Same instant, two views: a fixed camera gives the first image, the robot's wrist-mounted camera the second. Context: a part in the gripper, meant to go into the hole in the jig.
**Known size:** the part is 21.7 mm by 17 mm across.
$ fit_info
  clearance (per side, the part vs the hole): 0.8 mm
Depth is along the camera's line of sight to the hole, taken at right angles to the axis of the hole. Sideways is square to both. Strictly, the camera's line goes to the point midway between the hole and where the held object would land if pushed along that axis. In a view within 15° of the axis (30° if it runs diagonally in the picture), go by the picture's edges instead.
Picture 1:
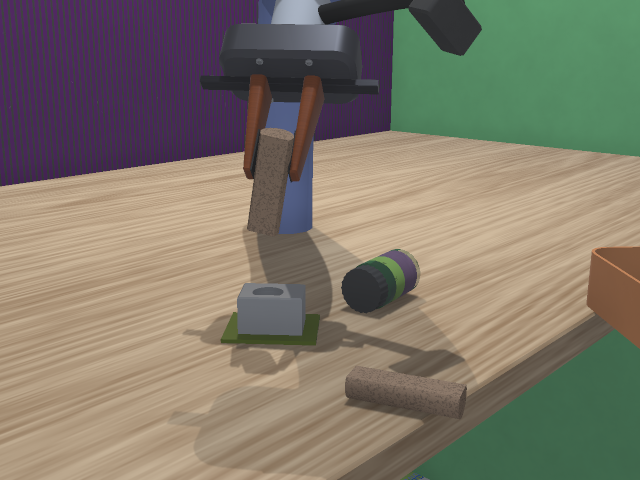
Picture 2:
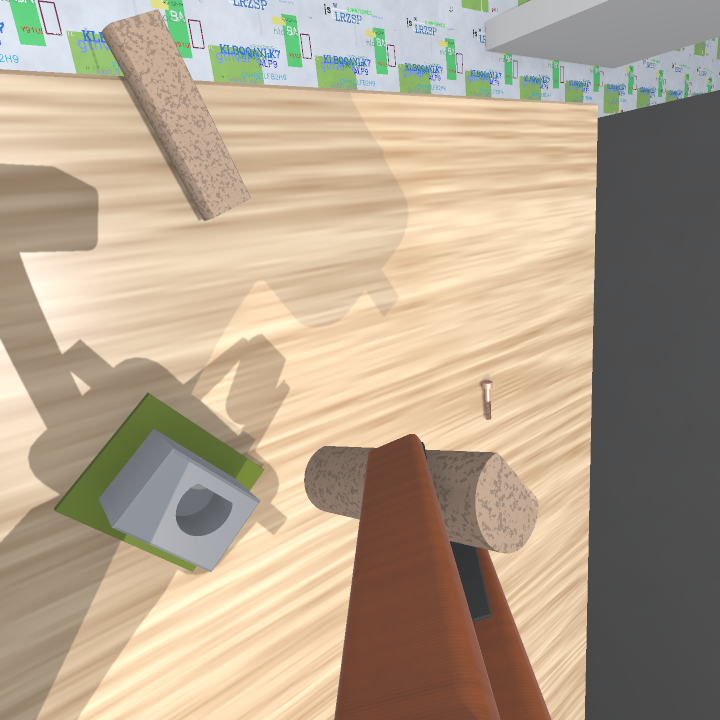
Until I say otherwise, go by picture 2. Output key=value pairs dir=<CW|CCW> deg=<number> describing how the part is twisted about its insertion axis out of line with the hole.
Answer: dir=CW deg=7.1

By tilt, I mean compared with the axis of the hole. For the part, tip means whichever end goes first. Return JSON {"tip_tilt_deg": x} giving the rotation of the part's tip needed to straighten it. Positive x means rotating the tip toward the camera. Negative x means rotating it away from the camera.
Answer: {"tip_tilt_deg": 11.5}

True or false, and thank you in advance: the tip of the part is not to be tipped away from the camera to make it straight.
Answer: True

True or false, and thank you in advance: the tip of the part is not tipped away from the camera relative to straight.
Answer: False

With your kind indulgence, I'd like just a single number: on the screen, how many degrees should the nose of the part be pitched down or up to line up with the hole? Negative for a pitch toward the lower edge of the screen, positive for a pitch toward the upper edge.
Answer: +11.3°

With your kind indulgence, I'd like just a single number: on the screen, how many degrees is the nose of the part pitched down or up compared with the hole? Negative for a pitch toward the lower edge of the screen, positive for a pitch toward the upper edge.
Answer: -11.3°

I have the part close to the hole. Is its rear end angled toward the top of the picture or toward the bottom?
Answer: Top

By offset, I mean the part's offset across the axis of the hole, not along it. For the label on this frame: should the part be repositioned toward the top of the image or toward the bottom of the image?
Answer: Bottom
